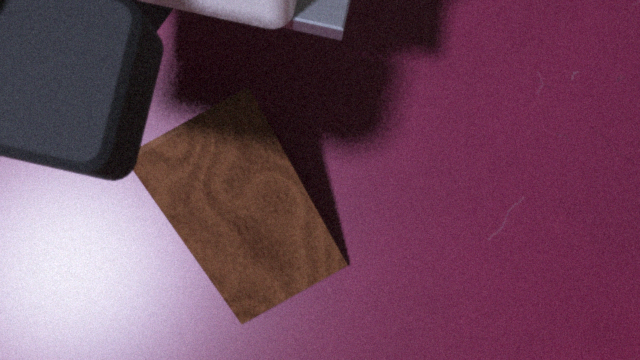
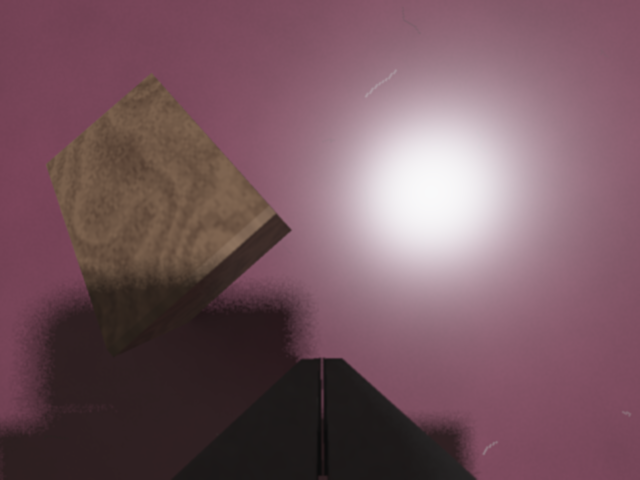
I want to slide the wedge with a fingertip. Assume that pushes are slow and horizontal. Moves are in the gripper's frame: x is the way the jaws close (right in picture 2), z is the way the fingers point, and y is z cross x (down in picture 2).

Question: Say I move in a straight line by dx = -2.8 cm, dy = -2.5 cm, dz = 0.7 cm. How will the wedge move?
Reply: It slides along with almost no turn.

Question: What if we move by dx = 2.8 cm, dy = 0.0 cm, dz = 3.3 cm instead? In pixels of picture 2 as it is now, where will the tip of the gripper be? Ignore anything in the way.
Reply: (420, 313)

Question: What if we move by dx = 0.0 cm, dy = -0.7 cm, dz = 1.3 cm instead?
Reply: (321, 320)
